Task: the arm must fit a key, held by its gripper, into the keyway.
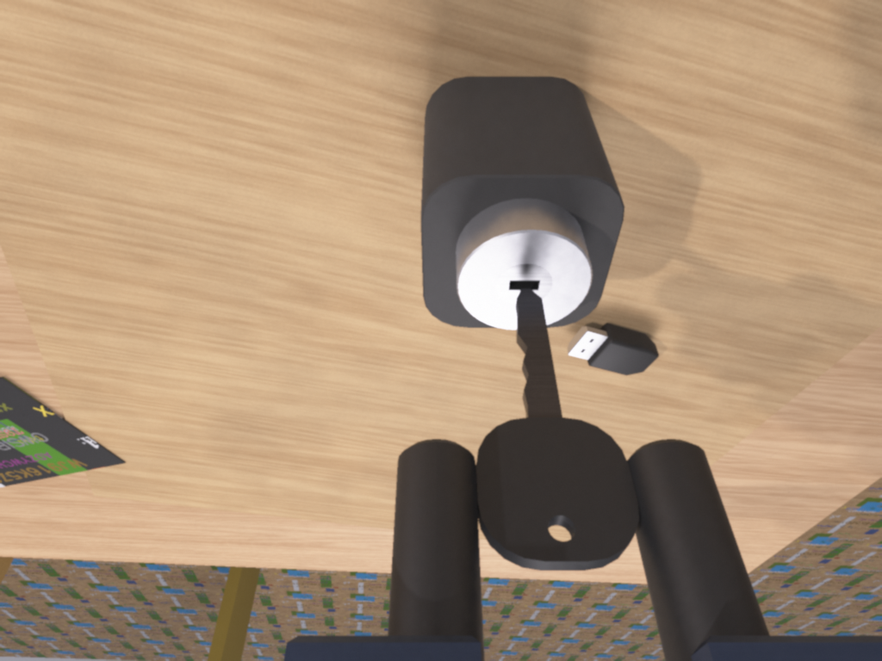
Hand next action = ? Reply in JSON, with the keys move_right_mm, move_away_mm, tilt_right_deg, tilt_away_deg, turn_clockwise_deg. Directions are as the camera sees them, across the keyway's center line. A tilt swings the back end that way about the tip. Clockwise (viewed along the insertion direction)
{"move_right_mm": 0.0, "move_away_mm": 0.0, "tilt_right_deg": 0, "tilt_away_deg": 0, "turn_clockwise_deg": 0}

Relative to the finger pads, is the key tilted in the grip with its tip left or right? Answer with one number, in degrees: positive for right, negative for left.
0
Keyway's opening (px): [524, 285]
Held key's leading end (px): [525, 292]
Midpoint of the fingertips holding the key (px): [548, 458]
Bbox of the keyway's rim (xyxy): [508, 280, 540, 290]
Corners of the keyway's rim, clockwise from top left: [509, 280], [540, 280], [538, 290], [508, 290]
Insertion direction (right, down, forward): [0.00, -0.73, 0.68]
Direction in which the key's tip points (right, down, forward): [0.00, -0.73, 0.68]
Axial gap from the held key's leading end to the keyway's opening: 2.4 mm
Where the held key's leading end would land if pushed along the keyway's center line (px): [524, 285]
